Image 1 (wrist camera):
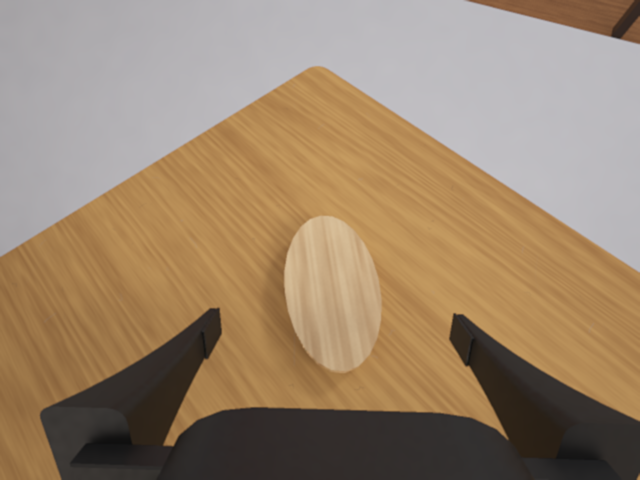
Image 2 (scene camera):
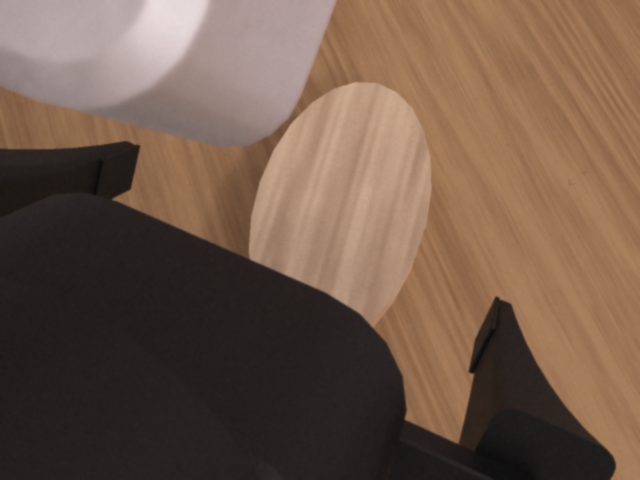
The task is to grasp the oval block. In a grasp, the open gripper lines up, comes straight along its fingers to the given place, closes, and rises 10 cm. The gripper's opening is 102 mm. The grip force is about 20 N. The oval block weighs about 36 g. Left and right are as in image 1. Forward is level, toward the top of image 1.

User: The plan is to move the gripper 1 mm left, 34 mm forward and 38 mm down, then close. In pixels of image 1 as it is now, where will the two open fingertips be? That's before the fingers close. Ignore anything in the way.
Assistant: (245, 277) and (414, 281)

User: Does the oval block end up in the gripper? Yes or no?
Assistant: Yes
